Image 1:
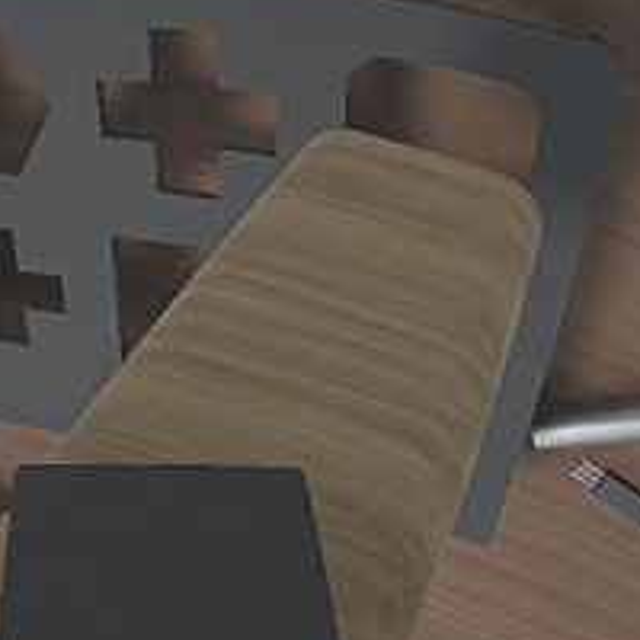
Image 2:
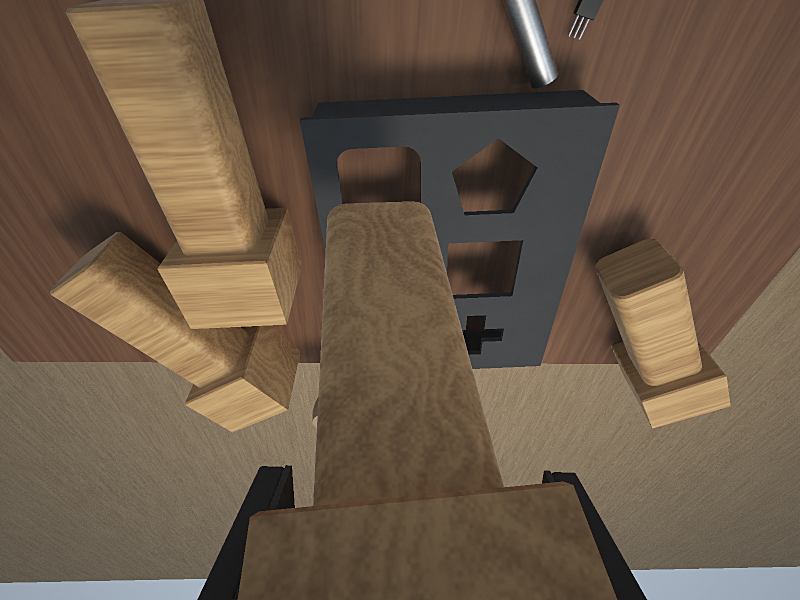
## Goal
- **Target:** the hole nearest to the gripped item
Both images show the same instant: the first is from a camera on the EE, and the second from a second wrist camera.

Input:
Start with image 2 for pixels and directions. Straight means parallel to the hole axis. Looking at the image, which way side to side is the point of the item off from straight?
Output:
Left
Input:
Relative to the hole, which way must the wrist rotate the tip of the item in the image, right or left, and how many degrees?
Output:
Right, 4 degrees
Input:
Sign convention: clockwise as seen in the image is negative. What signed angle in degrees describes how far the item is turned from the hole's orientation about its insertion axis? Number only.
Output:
-3
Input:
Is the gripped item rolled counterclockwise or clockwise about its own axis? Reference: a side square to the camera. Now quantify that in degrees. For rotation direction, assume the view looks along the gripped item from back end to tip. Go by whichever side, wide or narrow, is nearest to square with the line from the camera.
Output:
clockwise, 4°
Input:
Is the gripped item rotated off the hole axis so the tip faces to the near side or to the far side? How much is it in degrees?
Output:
near side, 4°
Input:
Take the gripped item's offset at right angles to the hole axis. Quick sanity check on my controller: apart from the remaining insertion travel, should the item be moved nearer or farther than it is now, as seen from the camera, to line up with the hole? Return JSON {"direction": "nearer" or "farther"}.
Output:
{"direction": "farther"}
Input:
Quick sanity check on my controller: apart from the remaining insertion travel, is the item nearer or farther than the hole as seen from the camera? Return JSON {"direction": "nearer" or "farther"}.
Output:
{"direction": "nearer"}
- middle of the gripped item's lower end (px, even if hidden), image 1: (409, 251)
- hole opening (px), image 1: (436, 155)
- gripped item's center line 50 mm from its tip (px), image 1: (310, 442)
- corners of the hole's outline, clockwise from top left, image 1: (348, 51), (546, 92), (513, 259), (337, 217)
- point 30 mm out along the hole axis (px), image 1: (417, 206)
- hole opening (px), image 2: (380, 187)
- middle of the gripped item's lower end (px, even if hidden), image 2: (379, 243)
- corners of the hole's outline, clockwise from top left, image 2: (334, 149), (420, 145), (421, 221), (345, 224)
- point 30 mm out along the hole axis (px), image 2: (379, 221)
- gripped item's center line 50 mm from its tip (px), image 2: (390, 349)
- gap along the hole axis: 48.0 mm
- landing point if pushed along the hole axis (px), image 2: (381, 185)
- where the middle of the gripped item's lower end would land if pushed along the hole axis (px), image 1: (443, 158)
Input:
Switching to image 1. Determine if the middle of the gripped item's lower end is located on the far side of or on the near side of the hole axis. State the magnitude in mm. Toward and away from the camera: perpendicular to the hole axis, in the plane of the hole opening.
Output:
far side, 0.2 mm
